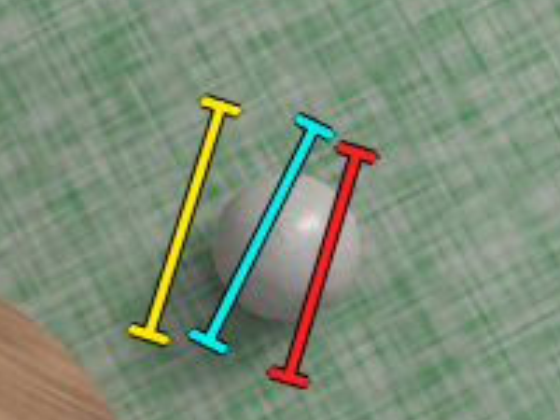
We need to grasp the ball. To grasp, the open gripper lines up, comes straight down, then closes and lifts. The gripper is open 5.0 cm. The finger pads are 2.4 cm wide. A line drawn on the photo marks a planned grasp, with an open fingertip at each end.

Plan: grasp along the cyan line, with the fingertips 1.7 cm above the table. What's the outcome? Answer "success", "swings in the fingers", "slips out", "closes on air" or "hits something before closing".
success
